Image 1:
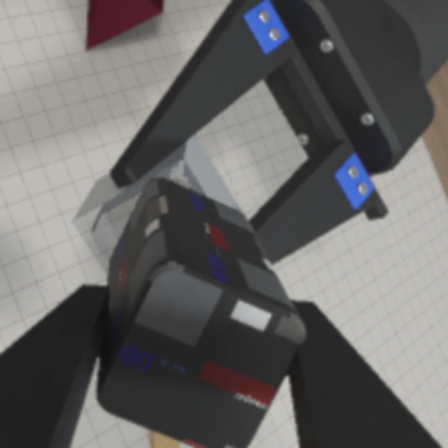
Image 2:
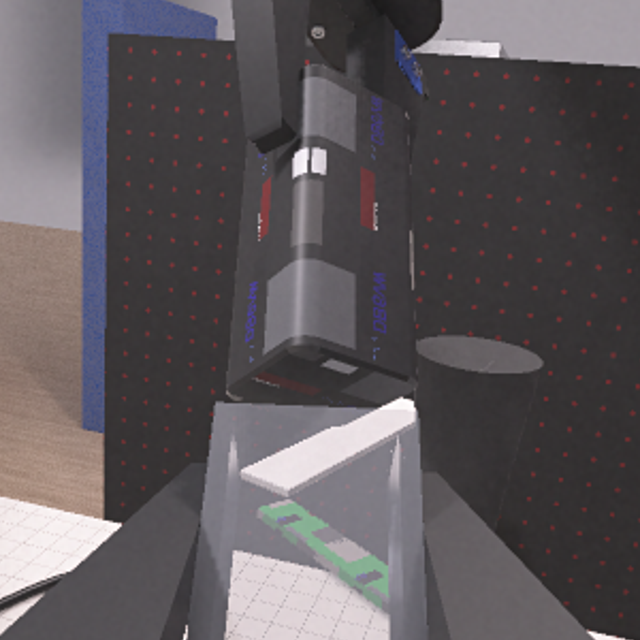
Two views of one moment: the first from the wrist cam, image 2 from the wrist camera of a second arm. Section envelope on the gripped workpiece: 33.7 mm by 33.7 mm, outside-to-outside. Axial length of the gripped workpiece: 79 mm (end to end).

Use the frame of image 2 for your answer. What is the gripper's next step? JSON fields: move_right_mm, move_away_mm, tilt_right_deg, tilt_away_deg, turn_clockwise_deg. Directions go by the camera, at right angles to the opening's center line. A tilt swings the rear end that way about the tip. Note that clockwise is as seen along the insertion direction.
{"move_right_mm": -0.7, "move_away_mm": 7.4, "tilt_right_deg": 1, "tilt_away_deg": 7, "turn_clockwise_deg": 34}
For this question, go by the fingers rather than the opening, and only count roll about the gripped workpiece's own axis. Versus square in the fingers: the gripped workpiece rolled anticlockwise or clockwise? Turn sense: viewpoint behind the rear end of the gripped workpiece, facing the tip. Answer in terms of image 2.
clockwise
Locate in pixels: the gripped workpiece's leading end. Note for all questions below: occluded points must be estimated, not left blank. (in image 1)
(178, 244)
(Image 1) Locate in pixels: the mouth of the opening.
(161, 244)
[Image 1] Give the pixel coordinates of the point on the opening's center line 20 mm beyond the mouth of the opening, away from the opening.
(156, 269)
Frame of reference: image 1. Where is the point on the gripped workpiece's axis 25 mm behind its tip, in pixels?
(184, 272)
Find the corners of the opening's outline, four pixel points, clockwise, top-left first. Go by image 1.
(84, 225), (180, 170), (238, 263), (143, 314)
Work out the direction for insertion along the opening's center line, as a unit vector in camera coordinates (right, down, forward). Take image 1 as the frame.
[0.03, -0.23, 0.97]
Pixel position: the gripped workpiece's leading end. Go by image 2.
(320, 392)
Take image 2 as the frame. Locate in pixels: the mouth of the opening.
(315, 452)
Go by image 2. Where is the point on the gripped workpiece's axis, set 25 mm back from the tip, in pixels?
(322, 296)
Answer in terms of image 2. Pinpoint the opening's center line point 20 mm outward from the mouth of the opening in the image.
(318, 376)
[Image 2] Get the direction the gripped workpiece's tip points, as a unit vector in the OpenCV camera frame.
[-0.02, 0.89, -0.46]
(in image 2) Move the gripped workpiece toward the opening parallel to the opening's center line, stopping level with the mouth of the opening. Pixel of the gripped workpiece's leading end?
(318, 436)
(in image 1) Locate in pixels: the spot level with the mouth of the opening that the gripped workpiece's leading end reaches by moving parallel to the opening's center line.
(180, 231)
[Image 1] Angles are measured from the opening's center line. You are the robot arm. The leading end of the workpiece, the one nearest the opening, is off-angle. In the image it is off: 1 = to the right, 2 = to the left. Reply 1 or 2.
2
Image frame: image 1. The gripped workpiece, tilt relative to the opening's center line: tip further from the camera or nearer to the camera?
further
